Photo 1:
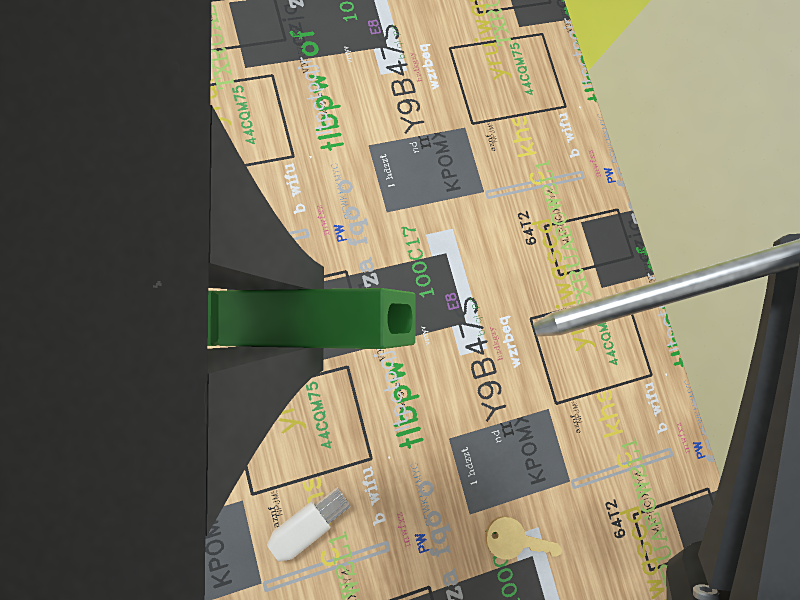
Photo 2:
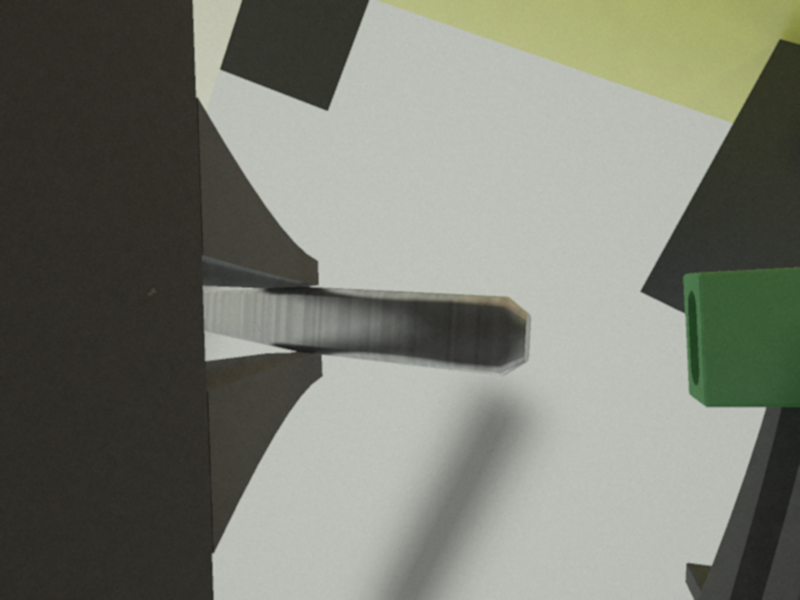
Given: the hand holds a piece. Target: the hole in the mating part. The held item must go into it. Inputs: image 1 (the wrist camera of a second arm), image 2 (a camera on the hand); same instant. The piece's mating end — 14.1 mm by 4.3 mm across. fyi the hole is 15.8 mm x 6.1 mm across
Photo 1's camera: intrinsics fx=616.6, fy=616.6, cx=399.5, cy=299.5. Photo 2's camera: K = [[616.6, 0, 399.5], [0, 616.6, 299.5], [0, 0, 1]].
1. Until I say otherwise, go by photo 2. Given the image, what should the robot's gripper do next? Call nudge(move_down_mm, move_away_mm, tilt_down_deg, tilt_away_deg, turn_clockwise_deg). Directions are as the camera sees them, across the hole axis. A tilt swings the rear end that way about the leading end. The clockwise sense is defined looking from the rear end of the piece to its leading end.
nudge(0.8, 2.1, 6, -17, 2)
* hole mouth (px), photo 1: (400, 318)
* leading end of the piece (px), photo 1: (535, 329)
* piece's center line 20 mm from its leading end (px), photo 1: (641, 298)
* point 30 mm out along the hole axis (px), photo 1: (552, 318)
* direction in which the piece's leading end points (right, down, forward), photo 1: [-0.93, 0.30, 0.21]
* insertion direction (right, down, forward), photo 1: [-0.95, 0.01, 0.32]
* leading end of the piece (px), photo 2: (527, 338)
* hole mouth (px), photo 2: (693, 337)
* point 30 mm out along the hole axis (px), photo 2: (509, 343)
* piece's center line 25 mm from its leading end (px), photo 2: (402, 327)
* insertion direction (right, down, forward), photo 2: [0.97, -0.05, -0.23]
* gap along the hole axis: 27 mm
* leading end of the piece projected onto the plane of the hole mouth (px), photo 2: (696, 332)
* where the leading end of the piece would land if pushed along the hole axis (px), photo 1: (402, 328)
